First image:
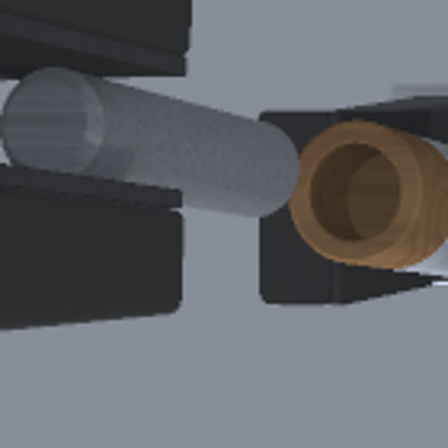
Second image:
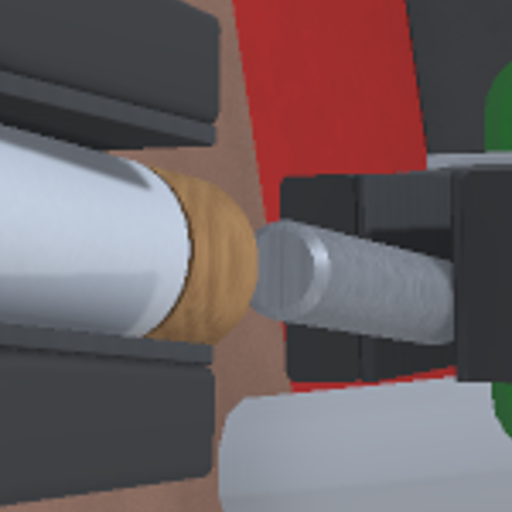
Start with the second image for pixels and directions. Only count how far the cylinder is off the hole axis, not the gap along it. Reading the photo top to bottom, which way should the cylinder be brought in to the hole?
Toward the bottom

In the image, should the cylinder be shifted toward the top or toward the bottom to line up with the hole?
Toward the bottom

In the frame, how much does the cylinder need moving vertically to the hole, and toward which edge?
1.4 mm, toward the bottom edge

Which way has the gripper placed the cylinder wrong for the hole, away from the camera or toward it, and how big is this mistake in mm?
Away from the camera, 0.7 mm.

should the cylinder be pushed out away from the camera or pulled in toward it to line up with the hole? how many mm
pulled in toward the camera, 0.7 mm
